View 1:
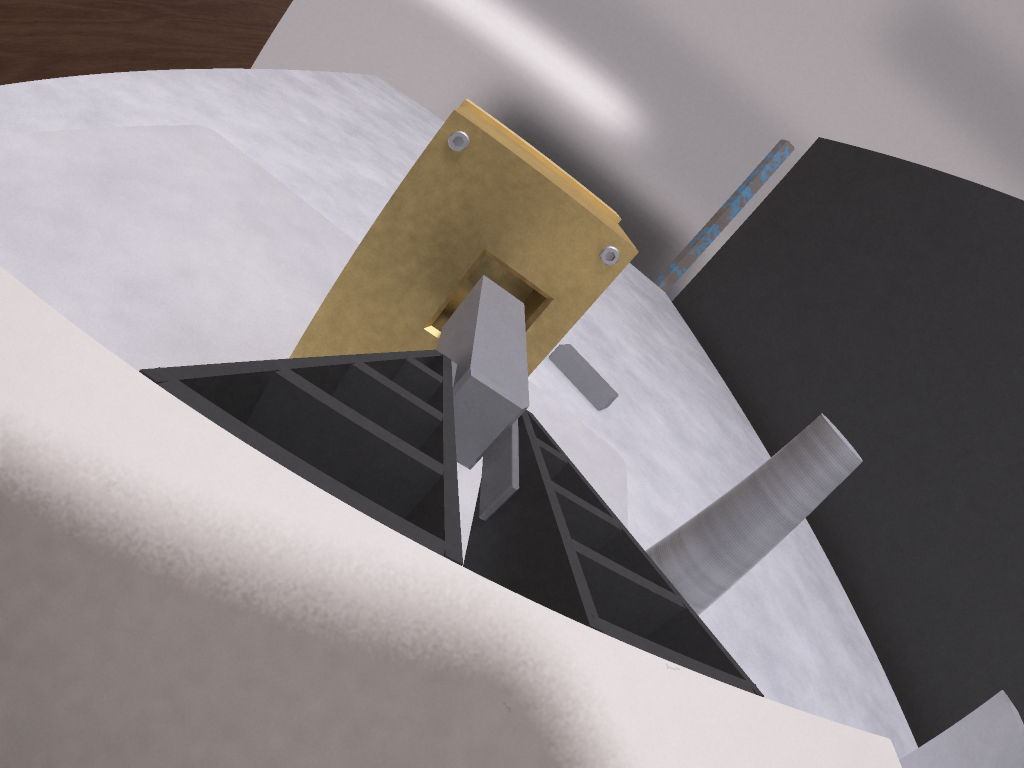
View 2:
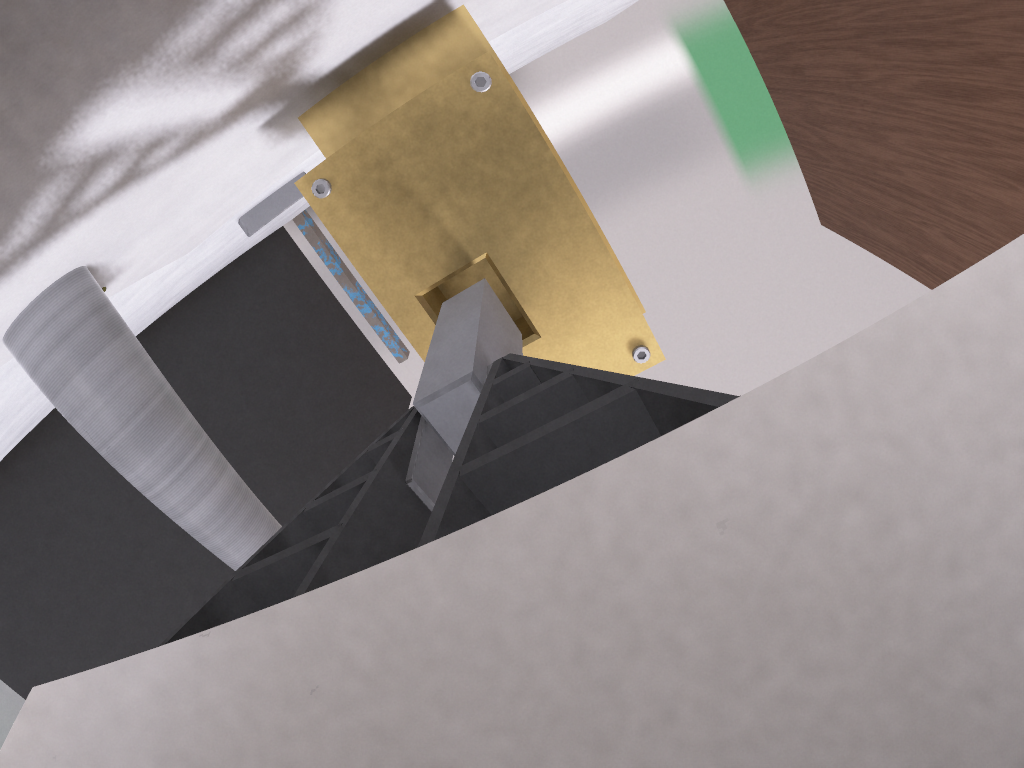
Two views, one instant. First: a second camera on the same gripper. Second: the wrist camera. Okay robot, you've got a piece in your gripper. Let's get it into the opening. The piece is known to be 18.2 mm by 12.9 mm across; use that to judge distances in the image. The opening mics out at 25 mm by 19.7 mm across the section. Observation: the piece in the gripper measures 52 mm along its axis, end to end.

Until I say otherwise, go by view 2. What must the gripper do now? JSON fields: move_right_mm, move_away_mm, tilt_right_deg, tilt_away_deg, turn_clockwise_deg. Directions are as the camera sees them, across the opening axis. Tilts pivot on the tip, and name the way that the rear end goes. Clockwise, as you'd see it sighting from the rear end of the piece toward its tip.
{"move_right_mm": -1.1, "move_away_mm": 0.9, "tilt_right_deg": 0, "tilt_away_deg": 0, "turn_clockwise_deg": 0}
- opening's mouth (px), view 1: [487, 313]
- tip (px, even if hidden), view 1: [482, 314]
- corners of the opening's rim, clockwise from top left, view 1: [485, 255], [546, 299], [489, 367], [430, 327]
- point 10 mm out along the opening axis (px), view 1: [486, 328]
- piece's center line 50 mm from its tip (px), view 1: [470, 418]
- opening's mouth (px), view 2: [478, 316]
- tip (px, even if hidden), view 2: [482, 317]
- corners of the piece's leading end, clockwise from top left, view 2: [447, 302], [484, 281], [517, 332], [481, 351]
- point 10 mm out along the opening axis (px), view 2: [476, 331]
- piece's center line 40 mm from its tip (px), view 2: [473, 395]
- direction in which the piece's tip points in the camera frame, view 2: [0.00, -0.49, 0.87]
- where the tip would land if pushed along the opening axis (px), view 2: [483, 313]
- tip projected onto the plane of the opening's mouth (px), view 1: [483, 310]
